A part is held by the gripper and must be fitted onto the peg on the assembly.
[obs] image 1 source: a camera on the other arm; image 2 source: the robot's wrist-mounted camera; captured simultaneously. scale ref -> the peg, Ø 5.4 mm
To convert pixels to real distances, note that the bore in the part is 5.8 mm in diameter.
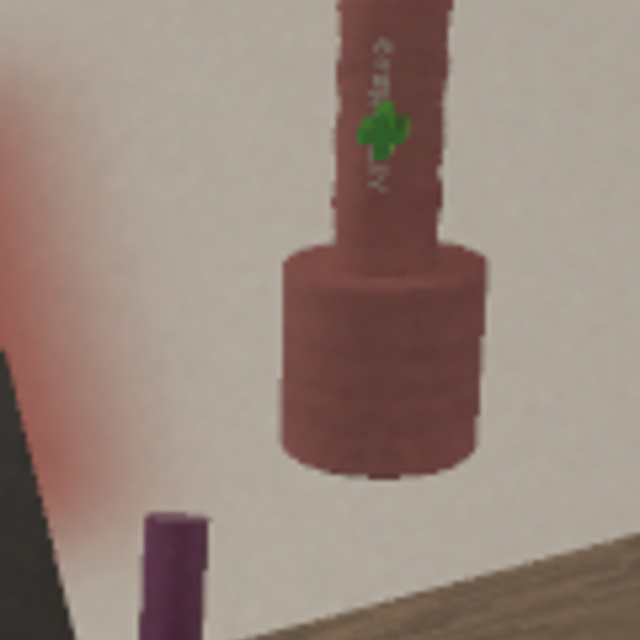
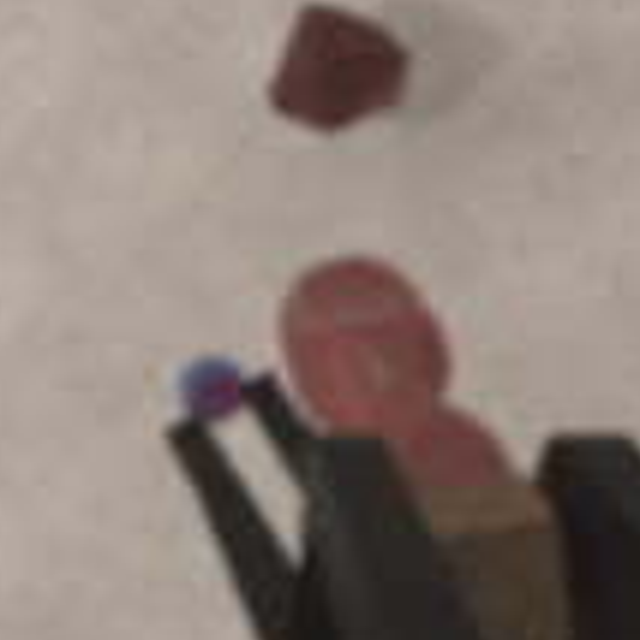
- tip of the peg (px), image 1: (176, 516)
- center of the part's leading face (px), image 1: (376, 444)
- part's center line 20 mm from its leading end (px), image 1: (386, 207)
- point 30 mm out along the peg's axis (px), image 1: (195, 153)
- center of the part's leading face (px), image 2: (351, 326)
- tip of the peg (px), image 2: (216, 397)
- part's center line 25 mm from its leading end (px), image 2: (384, 395)
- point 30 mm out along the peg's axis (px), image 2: (219, 403)
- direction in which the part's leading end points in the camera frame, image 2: [0.03, -0.23, 0.97]
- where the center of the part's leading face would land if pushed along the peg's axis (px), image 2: (346, 327)
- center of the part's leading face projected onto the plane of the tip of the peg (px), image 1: (371, 522)

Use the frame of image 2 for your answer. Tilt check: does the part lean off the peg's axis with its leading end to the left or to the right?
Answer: left

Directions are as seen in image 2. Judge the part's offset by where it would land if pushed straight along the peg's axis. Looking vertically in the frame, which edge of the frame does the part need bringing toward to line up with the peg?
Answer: The bottom edge

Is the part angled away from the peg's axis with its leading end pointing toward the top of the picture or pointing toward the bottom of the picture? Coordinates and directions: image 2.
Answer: up

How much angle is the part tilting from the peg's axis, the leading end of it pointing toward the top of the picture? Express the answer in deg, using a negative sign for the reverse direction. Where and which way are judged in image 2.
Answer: 16

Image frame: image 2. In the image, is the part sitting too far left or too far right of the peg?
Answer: Right

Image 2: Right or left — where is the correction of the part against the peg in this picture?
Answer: Left
